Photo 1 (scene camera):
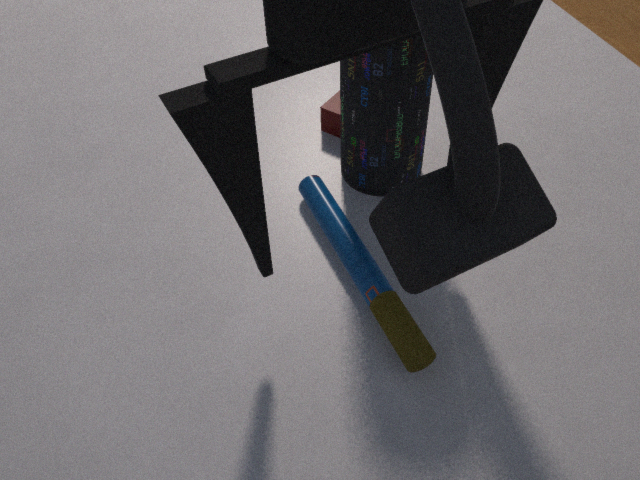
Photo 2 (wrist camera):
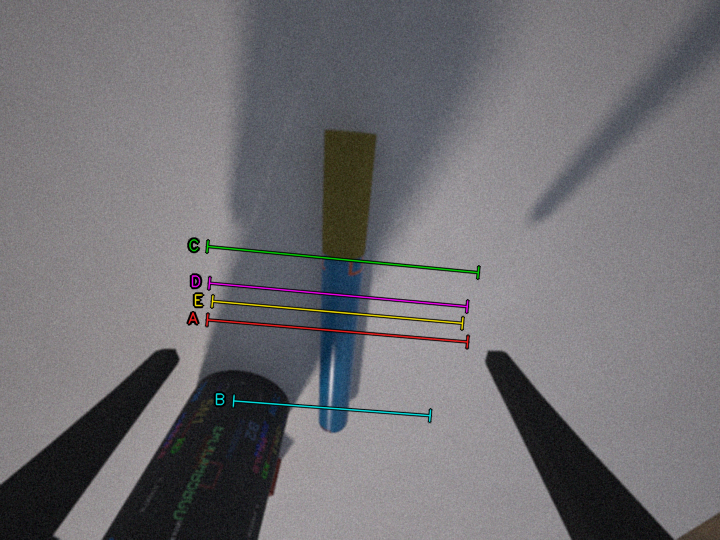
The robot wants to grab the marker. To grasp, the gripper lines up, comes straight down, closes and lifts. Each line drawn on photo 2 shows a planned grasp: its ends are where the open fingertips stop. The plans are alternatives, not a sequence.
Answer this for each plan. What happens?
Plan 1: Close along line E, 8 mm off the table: It's held firmly, and lifts cleanly.
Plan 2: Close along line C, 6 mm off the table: It's held firmly, and lifts cleanly.
